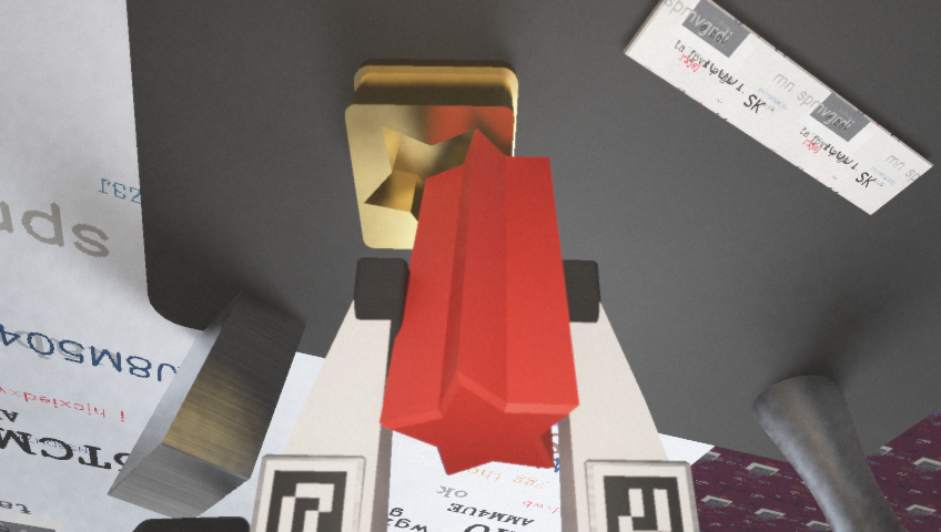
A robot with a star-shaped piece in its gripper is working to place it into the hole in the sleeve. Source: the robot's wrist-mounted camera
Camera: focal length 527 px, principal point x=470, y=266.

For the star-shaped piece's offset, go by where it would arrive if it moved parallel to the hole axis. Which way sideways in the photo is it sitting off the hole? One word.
right

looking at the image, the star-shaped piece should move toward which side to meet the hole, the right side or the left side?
the left side

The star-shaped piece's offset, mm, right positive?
15.7 mm

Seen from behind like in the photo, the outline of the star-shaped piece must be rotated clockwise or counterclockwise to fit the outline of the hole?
counterclockwise

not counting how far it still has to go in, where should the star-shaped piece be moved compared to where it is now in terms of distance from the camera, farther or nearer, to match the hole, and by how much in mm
farther, 3.4 mm

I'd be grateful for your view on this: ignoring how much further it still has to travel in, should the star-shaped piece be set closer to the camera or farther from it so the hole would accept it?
farther

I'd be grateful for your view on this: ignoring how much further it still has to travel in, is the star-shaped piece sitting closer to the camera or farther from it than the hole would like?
closer

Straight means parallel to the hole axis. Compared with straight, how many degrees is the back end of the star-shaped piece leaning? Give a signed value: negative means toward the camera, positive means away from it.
+4°
